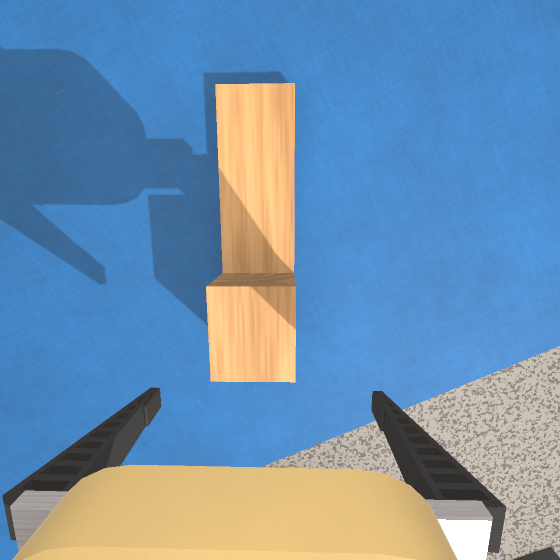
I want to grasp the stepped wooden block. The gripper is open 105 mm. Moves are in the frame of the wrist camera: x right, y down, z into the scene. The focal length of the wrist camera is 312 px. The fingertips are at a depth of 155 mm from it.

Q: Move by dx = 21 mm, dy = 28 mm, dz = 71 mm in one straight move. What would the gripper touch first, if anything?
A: The table

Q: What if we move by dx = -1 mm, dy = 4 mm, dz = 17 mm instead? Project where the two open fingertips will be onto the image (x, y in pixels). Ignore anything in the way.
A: [171, 391] and [361, 394]

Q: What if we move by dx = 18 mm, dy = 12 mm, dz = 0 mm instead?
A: [196, 420] and [407, 424]

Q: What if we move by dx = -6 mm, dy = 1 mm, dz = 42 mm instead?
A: [177, 374] and [343, 377]

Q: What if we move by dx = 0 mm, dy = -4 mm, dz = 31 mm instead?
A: [180, 370] and [356, 372]

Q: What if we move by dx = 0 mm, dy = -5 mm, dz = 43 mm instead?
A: [186, 364] and [351, 366]

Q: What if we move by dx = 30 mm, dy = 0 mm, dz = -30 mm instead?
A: [207, 425] and [470, 430]

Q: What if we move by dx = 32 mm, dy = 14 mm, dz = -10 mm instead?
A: [222, 434] and [448, 438]
